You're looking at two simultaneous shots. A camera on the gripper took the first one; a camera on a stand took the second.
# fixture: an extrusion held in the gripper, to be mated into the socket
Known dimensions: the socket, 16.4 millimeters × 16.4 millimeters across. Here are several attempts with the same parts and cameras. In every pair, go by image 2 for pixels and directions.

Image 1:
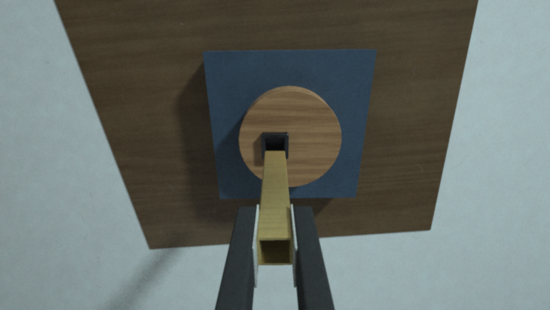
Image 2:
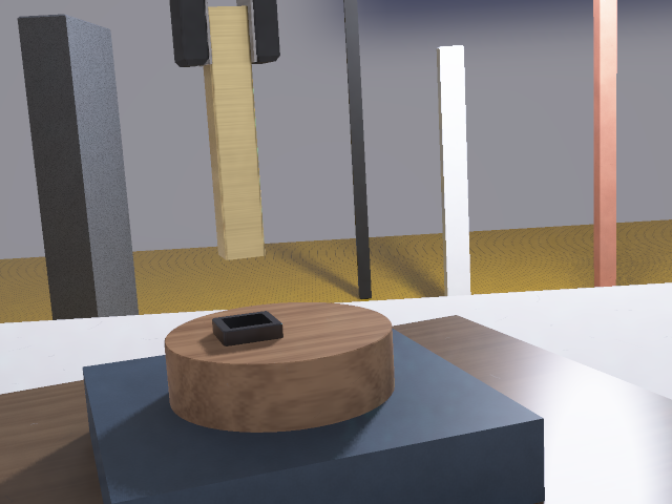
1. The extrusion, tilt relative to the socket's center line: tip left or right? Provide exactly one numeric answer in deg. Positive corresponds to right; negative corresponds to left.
0

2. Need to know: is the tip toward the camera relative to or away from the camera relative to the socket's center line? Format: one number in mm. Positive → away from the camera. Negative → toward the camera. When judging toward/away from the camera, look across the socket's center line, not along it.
0.0

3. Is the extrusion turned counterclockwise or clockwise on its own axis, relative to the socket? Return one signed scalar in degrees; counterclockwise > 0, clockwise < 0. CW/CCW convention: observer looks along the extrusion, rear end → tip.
0

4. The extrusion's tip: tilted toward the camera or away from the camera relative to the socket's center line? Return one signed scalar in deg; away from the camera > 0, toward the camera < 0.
0

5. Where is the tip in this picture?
(241, 254)

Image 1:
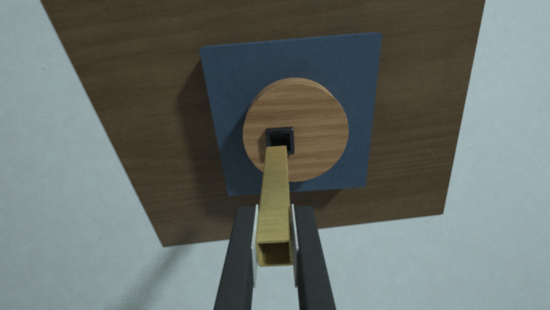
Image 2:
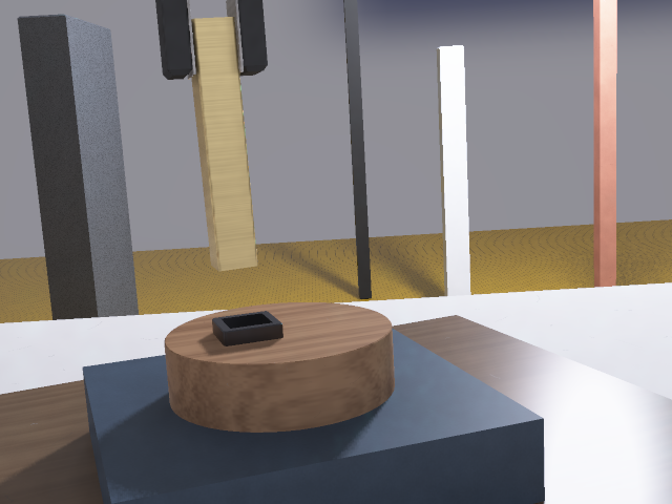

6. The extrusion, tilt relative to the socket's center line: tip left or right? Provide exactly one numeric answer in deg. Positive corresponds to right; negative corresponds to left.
1

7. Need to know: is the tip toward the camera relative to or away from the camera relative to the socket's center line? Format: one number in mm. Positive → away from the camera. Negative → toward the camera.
-0.6

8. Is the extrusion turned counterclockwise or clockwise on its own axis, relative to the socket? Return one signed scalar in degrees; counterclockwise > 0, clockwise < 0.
0

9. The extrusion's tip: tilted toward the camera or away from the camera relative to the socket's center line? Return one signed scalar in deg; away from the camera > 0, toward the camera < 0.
0

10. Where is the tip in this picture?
(234, 265)

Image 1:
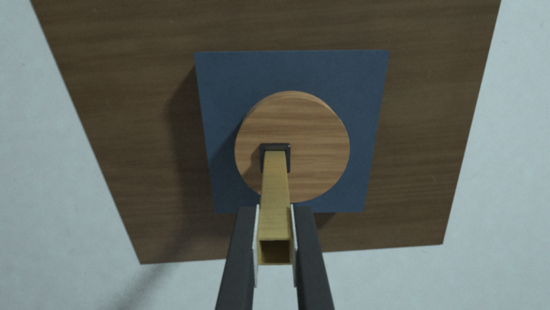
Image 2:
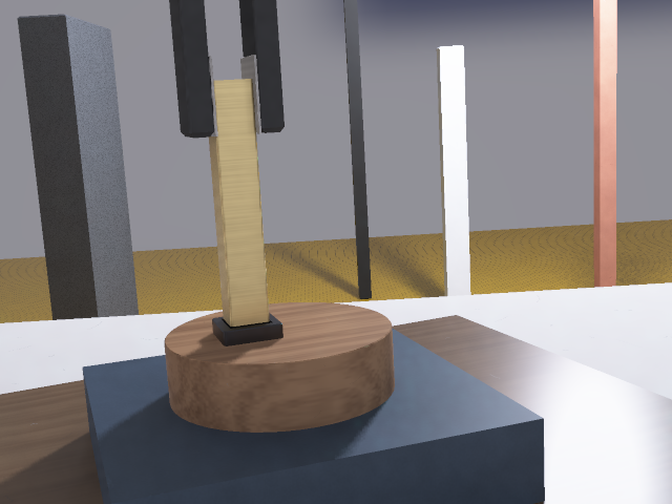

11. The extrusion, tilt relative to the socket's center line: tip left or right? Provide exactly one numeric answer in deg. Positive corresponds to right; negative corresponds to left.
0

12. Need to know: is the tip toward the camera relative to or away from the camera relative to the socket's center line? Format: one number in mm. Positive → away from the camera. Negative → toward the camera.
0.0

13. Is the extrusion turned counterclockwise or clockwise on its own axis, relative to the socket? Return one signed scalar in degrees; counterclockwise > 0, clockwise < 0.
0

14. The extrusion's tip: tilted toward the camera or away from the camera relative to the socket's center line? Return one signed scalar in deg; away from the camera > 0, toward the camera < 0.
0

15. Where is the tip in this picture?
(246, 319)

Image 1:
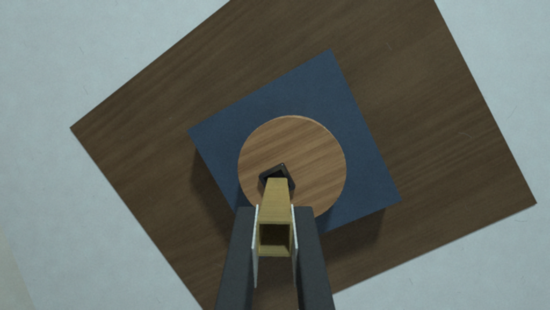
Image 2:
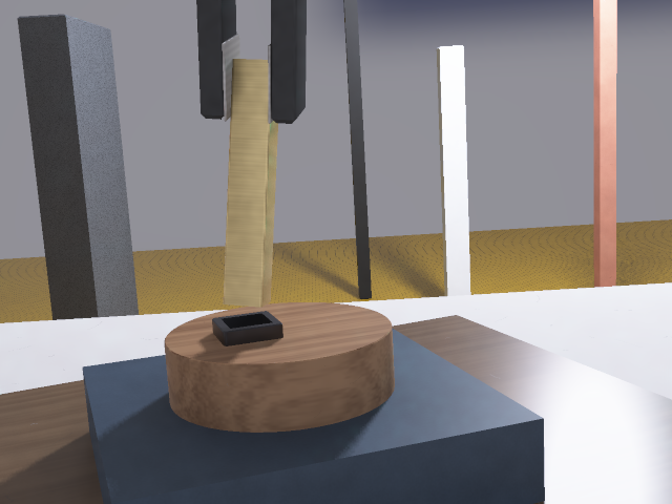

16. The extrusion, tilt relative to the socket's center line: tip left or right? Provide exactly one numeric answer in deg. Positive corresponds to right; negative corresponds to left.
-7

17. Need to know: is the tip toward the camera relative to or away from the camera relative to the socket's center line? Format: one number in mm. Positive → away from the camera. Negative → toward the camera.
-2.0

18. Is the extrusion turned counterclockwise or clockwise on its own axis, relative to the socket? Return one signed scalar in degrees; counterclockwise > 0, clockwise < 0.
-28

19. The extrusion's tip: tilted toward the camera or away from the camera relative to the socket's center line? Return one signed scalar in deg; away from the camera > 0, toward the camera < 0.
-4

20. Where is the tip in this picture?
(247, 302)
